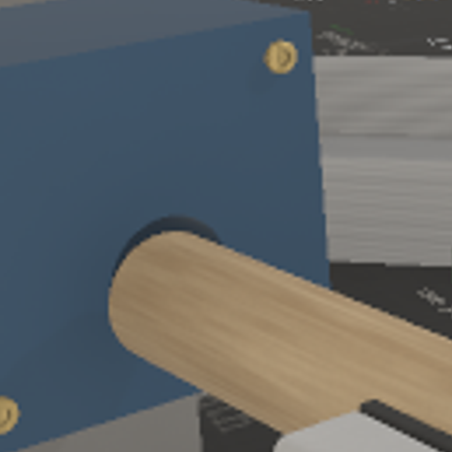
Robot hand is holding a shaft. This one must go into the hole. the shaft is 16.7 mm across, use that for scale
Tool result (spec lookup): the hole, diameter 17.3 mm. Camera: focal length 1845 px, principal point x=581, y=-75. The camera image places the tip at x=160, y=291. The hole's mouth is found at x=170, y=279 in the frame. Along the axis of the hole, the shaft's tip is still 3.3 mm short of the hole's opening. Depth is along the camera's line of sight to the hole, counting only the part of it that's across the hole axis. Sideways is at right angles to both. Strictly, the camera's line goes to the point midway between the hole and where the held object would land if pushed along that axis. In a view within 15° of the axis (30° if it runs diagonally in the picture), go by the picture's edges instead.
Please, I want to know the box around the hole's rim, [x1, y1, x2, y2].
[110, 215, 227, 343]
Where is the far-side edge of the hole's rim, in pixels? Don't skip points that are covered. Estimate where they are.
x=220, y=301
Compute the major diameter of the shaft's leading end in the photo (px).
102 px
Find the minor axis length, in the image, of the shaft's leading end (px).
83 px
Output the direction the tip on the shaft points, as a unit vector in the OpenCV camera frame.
[-0.65, -0.07, 0.76]
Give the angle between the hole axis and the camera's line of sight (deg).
31°
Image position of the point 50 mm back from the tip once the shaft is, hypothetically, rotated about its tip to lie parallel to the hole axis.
x=375, y=387
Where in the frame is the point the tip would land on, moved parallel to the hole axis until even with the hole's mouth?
x=149, y=286
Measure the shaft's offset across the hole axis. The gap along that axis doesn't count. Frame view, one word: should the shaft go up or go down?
up
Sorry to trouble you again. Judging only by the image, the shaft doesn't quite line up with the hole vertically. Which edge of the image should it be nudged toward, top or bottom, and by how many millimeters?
Top, 2 mm
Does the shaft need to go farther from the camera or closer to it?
Farther from the camera, by 3 mm.
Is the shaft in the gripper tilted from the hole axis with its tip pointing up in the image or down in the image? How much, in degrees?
Up, 1°
